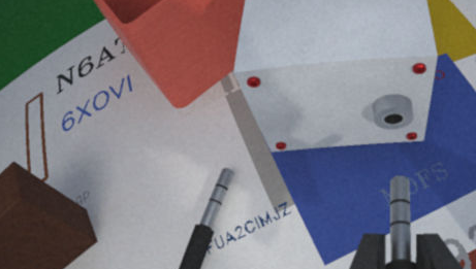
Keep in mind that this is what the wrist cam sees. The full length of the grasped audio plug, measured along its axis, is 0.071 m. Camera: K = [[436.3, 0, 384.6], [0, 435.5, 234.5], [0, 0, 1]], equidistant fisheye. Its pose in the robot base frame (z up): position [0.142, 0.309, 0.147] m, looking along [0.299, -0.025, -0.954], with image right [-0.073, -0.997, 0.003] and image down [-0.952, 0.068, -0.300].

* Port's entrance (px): (393,119)
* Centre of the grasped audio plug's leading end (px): (399,179)
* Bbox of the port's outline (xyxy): [384, 113, 403, 123]
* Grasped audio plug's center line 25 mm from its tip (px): (400,249)
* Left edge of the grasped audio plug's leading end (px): (393,179)
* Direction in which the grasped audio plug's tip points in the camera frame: [0.00, -0.93, 0.37]
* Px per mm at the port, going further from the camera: 1.5
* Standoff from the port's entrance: 25.0 mm
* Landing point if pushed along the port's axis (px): (393,116)
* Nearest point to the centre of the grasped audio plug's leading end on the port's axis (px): (399,181)
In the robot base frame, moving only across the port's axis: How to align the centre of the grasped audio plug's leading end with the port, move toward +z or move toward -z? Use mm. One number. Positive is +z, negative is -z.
-1.9
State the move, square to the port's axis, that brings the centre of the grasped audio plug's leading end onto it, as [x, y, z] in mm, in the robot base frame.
[0.0, 0.0, -1.9]
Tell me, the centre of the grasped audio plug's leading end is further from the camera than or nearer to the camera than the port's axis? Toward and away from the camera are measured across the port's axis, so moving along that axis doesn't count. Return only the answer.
Nearer
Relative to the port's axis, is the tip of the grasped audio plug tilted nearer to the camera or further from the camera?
Further
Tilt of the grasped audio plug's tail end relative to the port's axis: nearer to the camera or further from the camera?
Nearer
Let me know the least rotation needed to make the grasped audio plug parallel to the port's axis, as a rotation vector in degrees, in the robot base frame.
[0, -5, 4]
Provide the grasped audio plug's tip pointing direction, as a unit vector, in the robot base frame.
[0.99, -0.07, -0.08]
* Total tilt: 6°
